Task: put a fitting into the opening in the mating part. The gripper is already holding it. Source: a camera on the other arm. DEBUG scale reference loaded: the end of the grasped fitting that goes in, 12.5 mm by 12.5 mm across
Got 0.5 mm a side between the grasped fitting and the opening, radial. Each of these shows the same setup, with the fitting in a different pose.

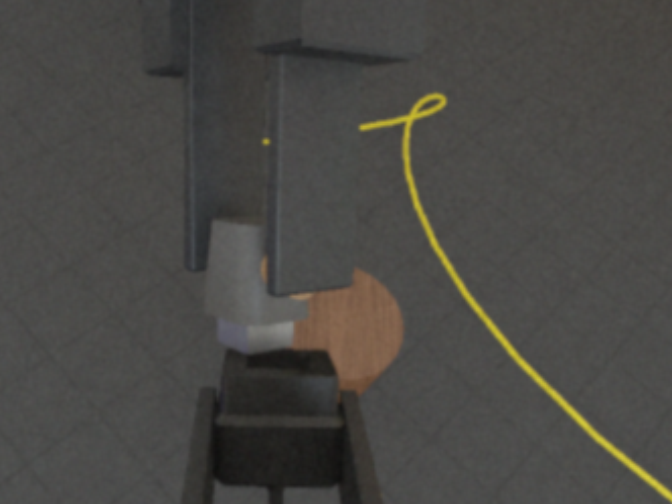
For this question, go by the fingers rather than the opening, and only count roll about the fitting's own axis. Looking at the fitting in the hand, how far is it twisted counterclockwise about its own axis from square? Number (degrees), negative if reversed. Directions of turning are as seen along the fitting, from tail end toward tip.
0

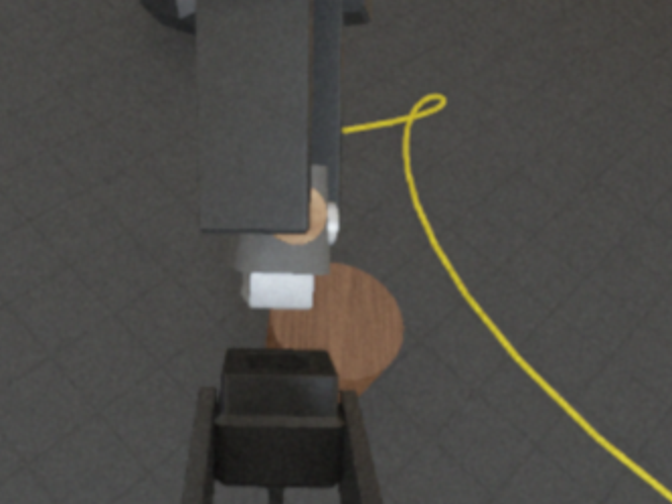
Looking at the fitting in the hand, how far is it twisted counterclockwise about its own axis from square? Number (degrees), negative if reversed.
+25

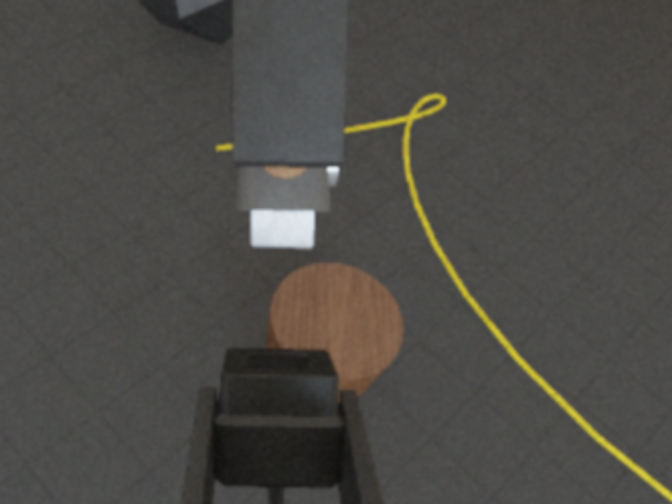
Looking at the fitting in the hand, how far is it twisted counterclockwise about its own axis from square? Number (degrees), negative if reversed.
0

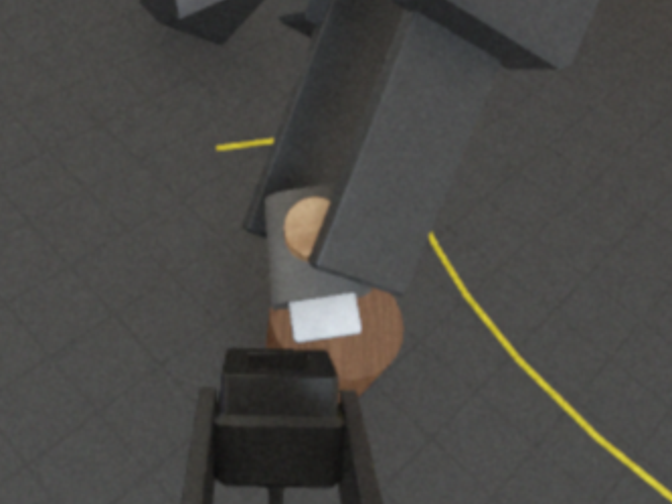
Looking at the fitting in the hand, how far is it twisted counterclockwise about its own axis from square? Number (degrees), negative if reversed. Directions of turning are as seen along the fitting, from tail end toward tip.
-23

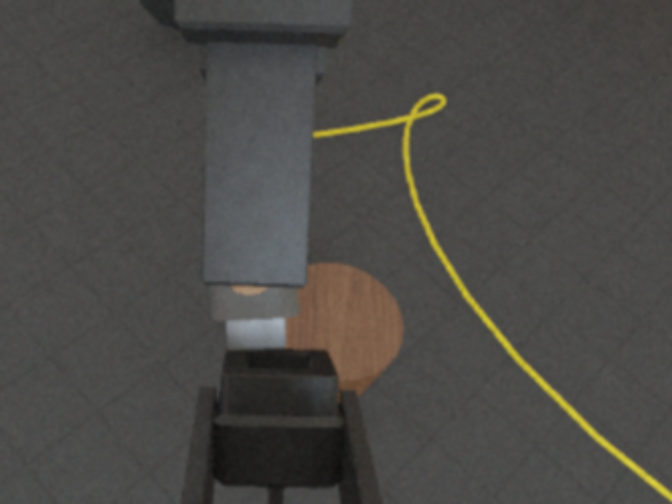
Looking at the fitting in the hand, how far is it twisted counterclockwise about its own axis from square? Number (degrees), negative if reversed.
-2

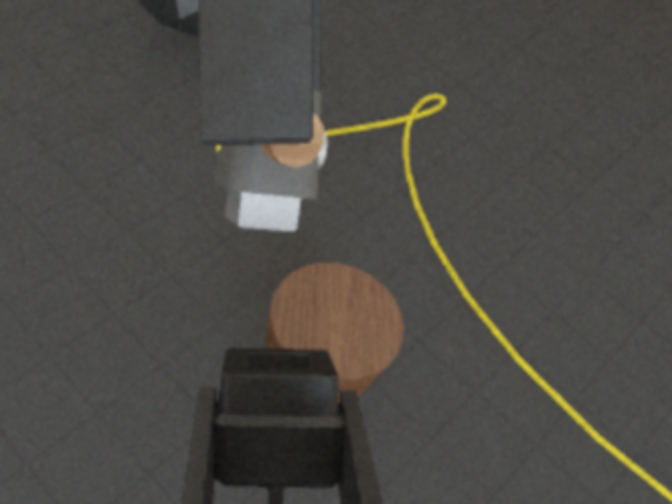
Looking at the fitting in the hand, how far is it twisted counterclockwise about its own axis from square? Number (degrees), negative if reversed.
+24

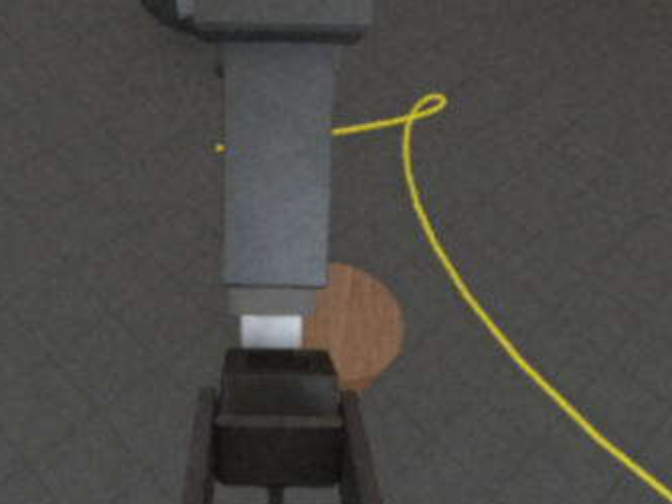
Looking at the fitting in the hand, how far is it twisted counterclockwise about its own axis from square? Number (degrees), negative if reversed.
0

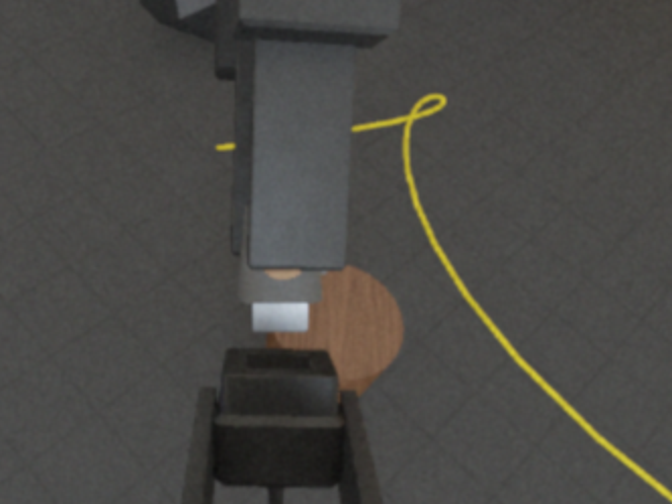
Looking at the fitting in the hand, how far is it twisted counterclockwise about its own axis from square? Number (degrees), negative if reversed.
-7
